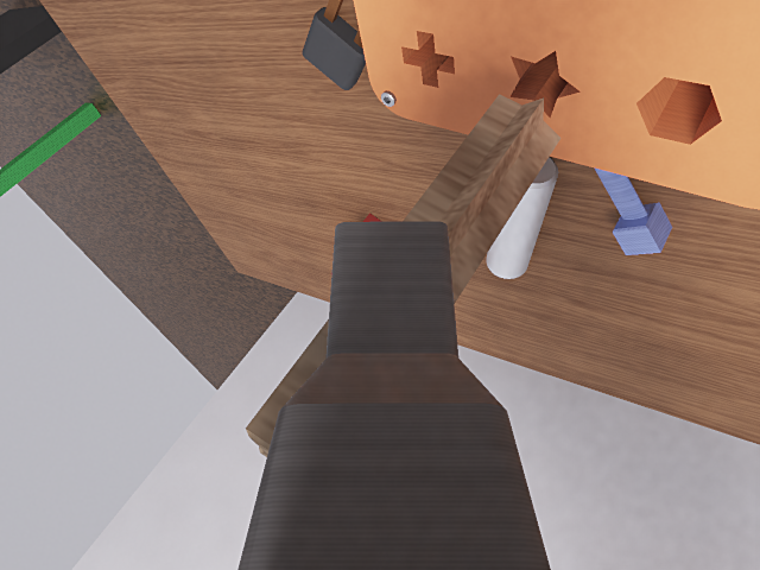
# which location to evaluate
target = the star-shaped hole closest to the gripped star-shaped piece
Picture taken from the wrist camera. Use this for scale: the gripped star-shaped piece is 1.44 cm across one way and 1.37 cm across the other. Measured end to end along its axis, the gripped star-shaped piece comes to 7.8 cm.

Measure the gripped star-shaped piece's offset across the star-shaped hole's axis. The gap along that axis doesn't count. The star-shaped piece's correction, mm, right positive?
-2.0 mm
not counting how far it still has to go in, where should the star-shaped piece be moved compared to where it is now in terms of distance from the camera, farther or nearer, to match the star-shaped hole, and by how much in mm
farther, 3.6 mm
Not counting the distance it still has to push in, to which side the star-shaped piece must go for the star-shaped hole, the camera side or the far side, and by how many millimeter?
To the far side, 3.6 mm.
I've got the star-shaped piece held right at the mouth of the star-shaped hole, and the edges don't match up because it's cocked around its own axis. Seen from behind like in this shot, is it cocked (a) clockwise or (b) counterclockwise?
a
